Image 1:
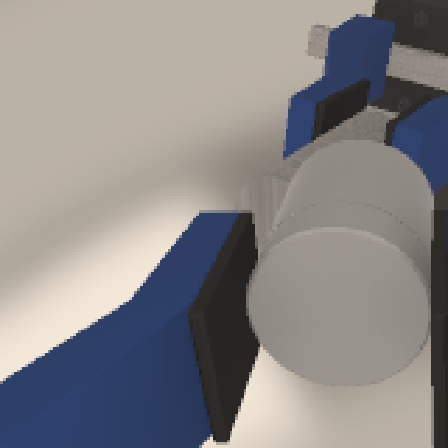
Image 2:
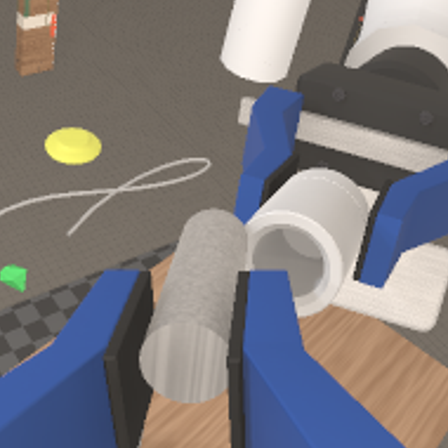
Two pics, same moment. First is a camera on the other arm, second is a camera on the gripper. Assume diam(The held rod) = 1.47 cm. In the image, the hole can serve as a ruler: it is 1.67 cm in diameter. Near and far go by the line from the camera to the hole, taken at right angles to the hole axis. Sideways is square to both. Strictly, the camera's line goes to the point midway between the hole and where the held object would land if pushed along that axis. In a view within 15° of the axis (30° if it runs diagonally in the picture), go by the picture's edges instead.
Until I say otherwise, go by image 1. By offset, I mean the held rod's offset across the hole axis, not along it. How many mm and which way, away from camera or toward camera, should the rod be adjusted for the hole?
7.9 mm toward the camera.
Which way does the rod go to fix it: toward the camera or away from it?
Toward the camera, 7.9 mm.
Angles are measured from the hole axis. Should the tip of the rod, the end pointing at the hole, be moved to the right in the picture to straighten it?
Yes
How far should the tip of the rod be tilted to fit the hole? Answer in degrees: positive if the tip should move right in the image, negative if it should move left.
+17°
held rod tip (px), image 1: (271, 215)
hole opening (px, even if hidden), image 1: (360, 208)
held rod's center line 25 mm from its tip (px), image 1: (328, 173)
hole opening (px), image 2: (285, 266)
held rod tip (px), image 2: (214, 240)
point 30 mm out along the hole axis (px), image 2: (238, 332)
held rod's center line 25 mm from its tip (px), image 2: (203, 290)
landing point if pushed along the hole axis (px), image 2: (218, 236)
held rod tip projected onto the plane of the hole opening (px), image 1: (269, 220)
